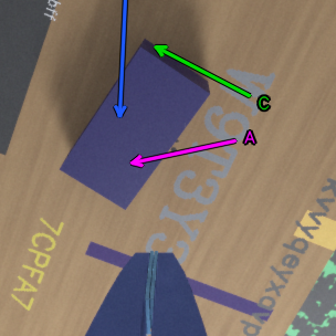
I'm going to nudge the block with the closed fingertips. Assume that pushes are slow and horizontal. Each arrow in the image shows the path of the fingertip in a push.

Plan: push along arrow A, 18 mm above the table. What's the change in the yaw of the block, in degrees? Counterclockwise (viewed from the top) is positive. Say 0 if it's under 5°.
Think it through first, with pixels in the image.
The push goes from [234, 140] to [132, 162].
In the image, it goes mostly left.
The center of mass is at [135, 124].
The push's line passes below the center of mass.
Pushing left, below the center of mass, turns it clockwise.
Answer: -25
